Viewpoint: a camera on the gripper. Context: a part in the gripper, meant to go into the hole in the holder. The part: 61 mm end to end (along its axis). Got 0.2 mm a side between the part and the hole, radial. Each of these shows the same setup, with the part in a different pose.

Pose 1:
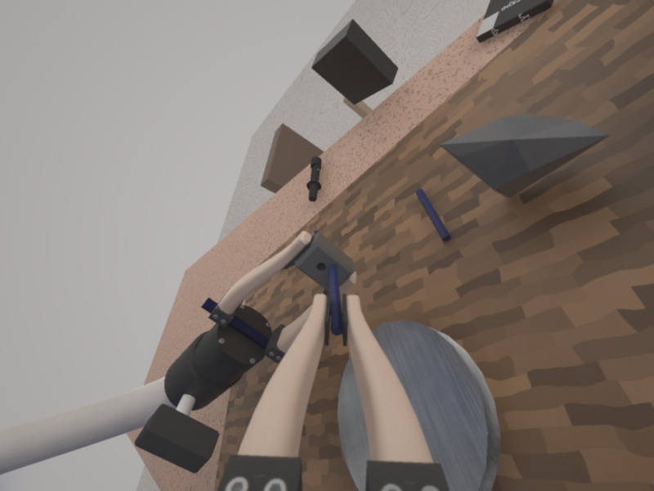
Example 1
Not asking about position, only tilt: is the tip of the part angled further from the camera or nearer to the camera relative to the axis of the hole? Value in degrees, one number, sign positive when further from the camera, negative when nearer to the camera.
-9

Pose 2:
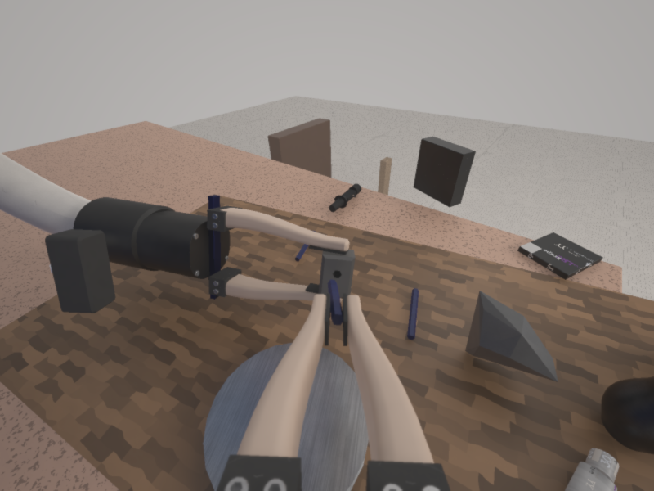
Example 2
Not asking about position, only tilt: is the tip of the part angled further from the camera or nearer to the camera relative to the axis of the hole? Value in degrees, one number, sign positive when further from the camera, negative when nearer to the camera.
+6

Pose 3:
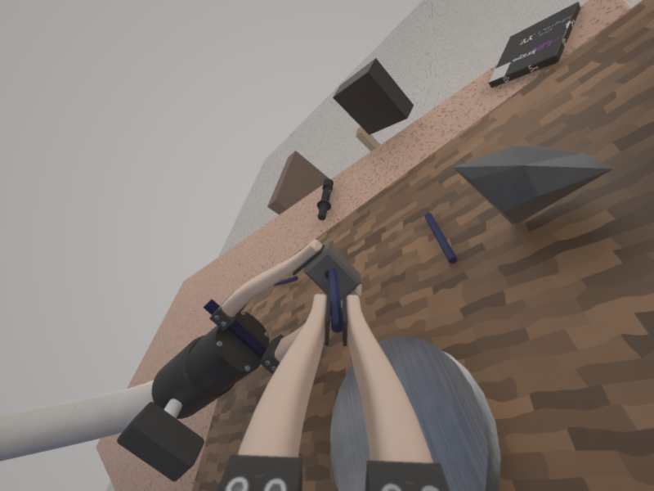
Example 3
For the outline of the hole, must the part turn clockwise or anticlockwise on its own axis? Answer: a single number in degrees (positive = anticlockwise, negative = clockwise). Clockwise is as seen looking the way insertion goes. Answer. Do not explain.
+23
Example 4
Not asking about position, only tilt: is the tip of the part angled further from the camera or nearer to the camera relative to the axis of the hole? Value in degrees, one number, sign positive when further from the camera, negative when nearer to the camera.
-8

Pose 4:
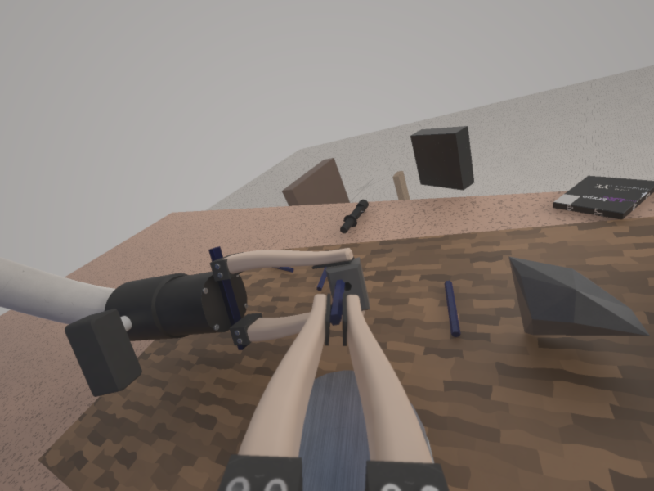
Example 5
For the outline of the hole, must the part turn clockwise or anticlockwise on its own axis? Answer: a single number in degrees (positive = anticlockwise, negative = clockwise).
+1
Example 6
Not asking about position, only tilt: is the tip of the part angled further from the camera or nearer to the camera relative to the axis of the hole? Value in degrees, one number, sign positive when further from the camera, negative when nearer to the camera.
0

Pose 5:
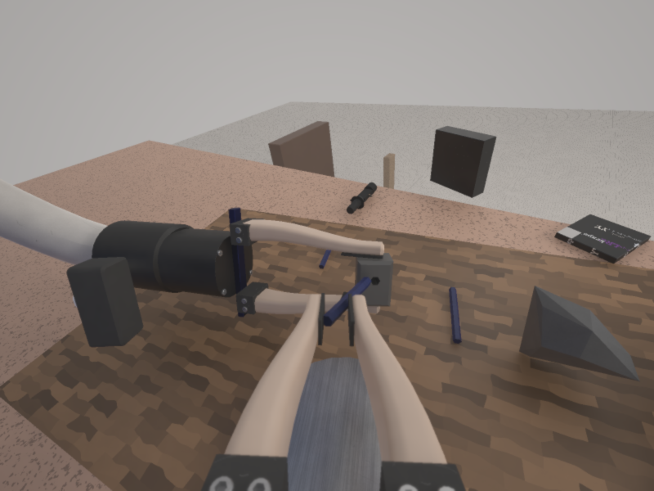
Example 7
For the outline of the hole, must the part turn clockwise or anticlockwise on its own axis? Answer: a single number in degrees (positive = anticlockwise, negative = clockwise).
-13

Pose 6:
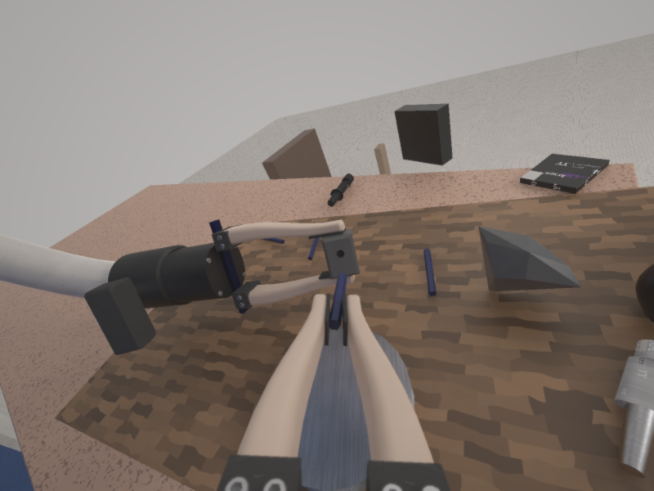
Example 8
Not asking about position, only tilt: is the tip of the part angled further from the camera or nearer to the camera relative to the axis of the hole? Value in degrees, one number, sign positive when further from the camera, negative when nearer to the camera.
-3

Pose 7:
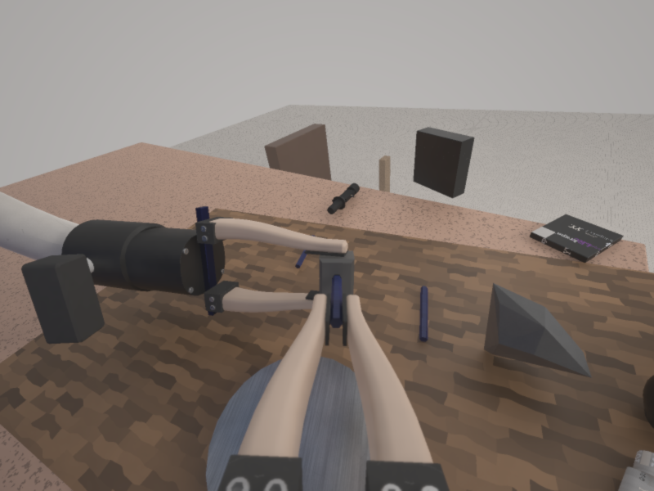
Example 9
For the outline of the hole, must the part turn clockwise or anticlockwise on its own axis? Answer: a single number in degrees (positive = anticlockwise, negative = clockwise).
0
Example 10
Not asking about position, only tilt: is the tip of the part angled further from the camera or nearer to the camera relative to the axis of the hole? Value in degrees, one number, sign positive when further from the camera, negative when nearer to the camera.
0
